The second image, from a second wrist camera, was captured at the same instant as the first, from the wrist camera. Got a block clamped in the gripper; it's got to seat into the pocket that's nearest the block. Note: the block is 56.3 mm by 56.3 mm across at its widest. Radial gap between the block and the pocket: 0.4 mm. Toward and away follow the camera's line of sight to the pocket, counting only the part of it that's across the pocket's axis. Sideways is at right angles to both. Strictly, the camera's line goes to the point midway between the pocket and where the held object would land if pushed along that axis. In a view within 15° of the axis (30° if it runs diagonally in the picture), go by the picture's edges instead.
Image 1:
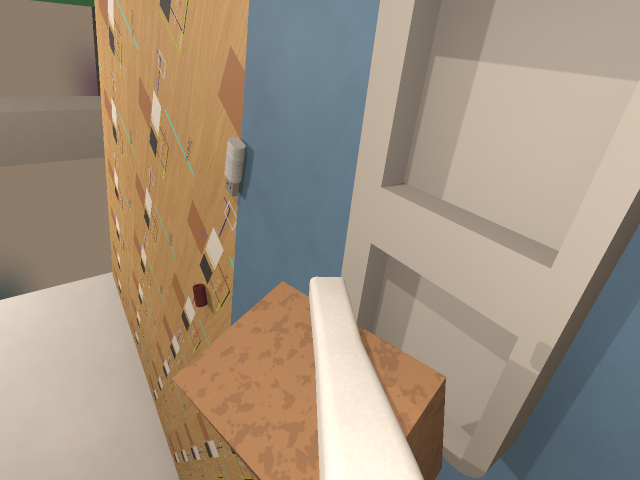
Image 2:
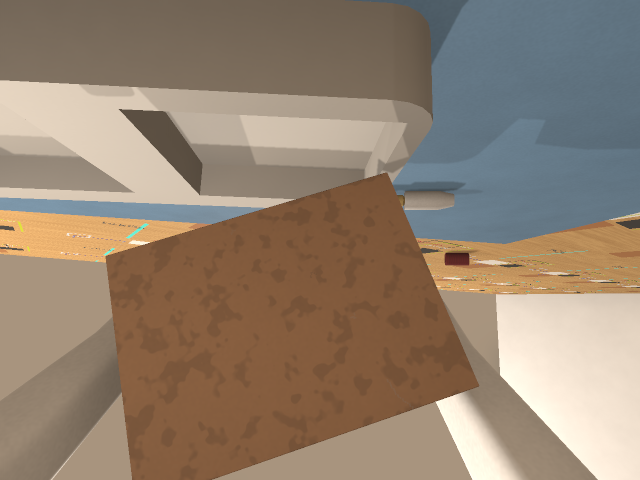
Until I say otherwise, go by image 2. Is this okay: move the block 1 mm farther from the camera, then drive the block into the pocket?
No. That move goes the wrong way. Tilt the block's rear end 18 deg left and 13 deg farther from the camera, pivoting on its leading end. Roll it 3 deg clockwise, as seen from its rear end. Shift the block 1 mm closer to the camera. Then slide it straight in.
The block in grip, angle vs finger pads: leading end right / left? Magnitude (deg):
Left, 19 deg
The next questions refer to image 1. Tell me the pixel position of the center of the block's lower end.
[362, 374]
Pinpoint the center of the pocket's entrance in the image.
[413, 347]
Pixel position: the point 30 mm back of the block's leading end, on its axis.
[298, 453]
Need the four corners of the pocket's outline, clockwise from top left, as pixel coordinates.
[370, 243], [518, 337], [460, 461], [350, 354]
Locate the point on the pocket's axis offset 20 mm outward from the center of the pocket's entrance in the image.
[373, 371]
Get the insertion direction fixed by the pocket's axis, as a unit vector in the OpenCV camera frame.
[0.80, -0.23, 0.56]
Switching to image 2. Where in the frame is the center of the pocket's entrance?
[276, 168]
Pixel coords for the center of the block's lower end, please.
[272, 255]
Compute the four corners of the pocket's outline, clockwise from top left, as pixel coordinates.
[118, 109], [409, 123], [363, 201], [199, 195]
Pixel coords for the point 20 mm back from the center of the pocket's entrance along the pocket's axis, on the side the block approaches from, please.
[272, 240]
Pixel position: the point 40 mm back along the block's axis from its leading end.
[317, 414]
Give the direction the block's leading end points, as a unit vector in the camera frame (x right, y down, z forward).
[-0.30, -0.89, 0.33]
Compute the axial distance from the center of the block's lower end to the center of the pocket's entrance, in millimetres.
24 mm
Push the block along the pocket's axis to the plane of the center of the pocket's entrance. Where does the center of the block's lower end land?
[276, 170]
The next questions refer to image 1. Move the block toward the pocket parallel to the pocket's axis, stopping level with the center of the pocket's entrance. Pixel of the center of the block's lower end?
[411, 345]
